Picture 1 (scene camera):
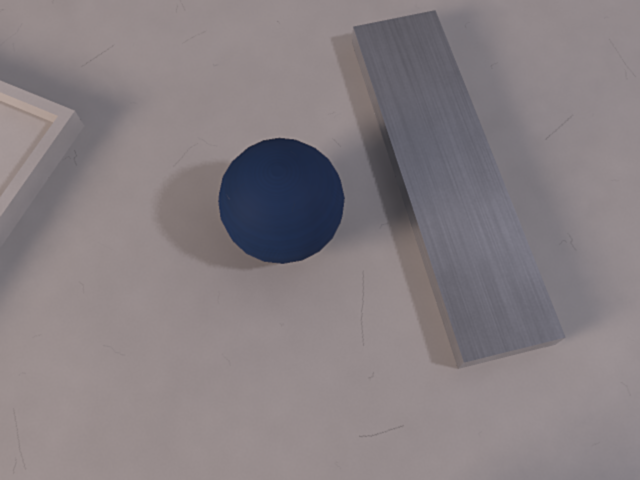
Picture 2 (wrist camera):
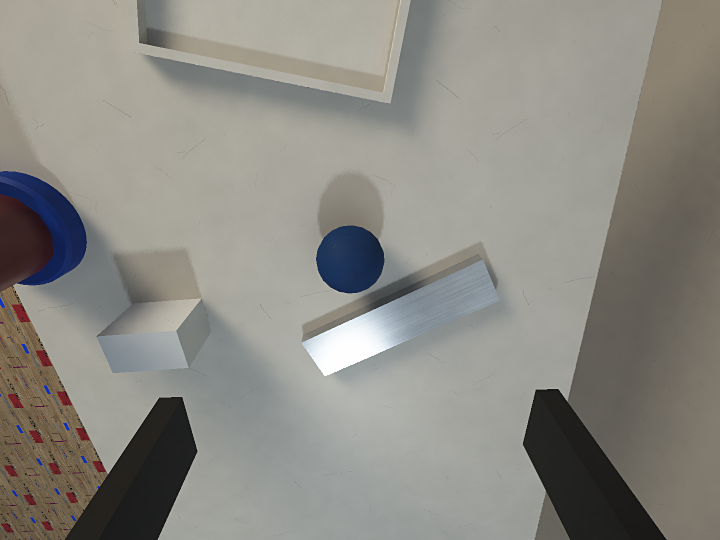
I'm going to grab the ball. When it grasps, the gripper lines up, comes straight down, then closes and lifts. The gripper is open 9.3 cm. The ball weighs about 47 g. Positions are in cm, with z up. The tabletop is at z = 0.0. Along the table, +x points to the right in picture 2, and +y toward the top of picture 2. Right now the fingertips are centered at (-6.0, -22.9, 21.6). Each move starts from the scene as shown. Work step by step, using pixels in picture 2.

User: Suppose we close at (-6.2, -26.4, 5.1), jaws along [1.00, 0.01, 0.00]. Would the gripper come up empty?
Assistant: Open fingertips: (290, 278) and (417, 275)
Their height above the table: 5.1 cm
Way in: clear.
The fingers overlap it by 0.2 cm from their tips.
They meet a corner or a slope.
That's too steep for friction to hold.
Answer: Yes.

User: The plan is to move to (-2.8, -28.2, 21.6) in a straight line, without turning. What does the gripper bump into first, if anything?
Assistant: Path of the gripper's tip: (360, 419) to (455, 534)
Height above the table: 21.6 cm to 21.6 cm
Nothing is in the way.
Answer: Nothing

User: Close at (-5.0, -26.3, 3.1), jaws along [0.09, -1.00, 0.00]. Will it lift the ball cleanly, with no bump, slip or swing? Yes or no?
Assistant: Open fingertips: (364, 206) and (373, 315)
Their height above the table: 3.1 cm
Way in: clear.
The fingers overlap it by 2.2 cm from their tips.
Width at the pads: 5.1 cm
Once gripped, the pads press on it about 20° from head-on.
Weight: about 47 g
Center of mass: (350, 259), 1.4 cm horizontally from the middle of where it's gripped
The pads can hold that.
Answer: Yes

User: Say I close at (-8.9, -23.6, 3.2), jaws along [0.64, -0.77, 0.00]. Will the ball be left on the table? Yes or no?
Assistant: Open fingertips: (271, 183) and (357, 275)
Their height above the table: 3.2 cm
Way in: a finger hits the ball at (359, 284).
Answer: Yes

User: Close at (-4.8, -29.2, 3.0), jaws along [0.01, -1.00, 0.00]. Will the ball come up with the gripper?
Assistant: Open fingertips: (372, 242) and (371, 343)
Their height above the table: 3.0 cm
Way in: a finger hits the ball at (359, 250).
Answer: No.

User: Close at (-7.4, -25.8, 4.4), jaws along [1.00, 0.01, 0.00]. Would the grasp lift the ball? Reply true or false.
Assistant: Open fingertips: (273, 267) and (399, 265)
Their height above the table: 4.4 cm
Way in: clear.
The fingers overlap it by 0.9 cm from their tips.
They meet a corner or a slope.
That's too steep for friction to hold.
Answer: false

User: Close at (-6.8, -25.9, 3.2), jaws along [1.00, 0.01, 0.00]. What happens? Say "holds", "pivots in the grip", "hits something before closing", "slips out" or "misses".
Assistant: Open fingertips: (286, 261) and (407, 259)
Their height above the table: 3.2 cm
Way in: clear.
The fingers overlap it by 2.1 cm from their tips.
Width at the pads: 5.1 cm
Once gripped, the pads press on it about 10° from head-on.
Weight: about 47 g
Center of mass: (350, 259), 0.2 cm horizontally from the middle of where it's gripped
The pads can hold that.
Answer: holds

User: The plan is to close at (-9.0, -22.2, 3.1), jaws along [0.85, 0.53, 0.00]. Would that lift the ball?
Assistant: Open fingertips: (264, 244) and (370, 178)
Their height above the table: 3.1 cm
Way in: clear.
Between the pads: nothing. They close 1.0 cm to the side of it.
Answer: No
